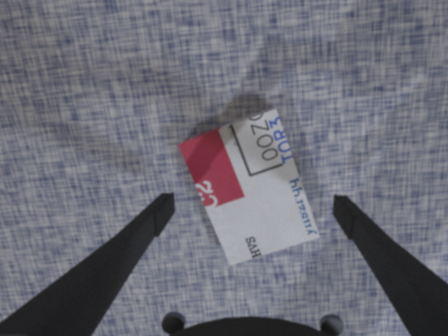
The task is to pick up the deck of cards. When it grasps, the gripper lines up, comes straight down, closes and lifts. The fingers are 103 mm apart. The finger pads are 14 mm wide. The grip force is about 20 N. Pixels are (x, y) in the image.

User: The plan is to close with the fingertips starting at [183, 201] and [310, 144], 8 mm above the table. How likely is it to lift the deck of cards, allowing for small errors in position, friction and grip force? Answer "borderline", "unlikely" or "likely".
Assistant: likely
